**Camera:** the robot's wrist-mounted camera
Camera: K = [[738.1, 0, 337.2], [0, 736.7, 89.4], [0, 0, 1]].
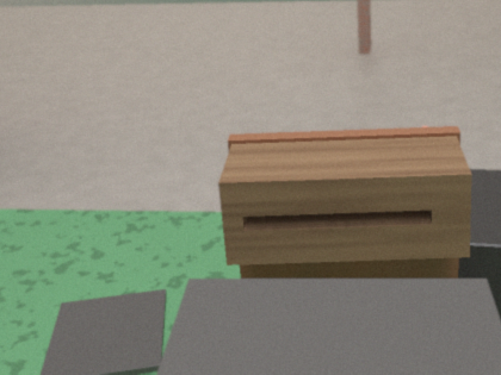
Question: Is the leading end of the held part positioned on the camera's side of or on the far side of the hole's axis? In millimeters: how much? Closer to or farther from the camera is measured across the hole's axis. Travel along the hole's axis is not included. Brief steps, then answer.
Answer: Leading end at (337, 286), hole at (337, 220)
Gap along the axis ≈ 66.6 mm
Pushed straight in, it lands at (337, 129)
Its miss has a component of 90.9 px towards the camera
Scale that way ≈ 3.62 px/mm
Offset = 90.9 / 3.62 = 25.1 mm
Final answer: 25.1 mm to the camera's side
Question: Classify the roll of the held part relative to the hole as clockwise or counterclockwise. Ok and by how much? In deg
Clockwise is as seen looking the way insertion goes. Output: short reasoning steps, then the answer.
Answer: Across its leading end, its midline runs from (189, 286) to (485, 286)
Matched to the hole, that would run from (190, 291) to (485, 281)
So it's rolled about 2° clockwise
Final answer: 2° clockwise
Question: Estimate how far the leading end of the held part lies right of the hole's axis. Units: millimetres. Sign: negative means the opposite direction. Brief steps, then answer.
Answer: Leading end at (337, 286), hole at (337, 220)
Gap along the axis ≈ 66.6 mm
Pushed straight in, it lands at (337, 129)
Its miss has a component of 0.2 px right
Scale that way ≈ 3.99 px/mm
Offset = 0.2 / 3.99 = 0.1 mm
Final answer: +0.1
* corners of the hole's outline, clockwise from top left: (242, 216), (431, 209), (431, 224), (244, 231)
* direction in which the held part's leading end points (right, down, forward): [0.00, -0.33, 0.95]
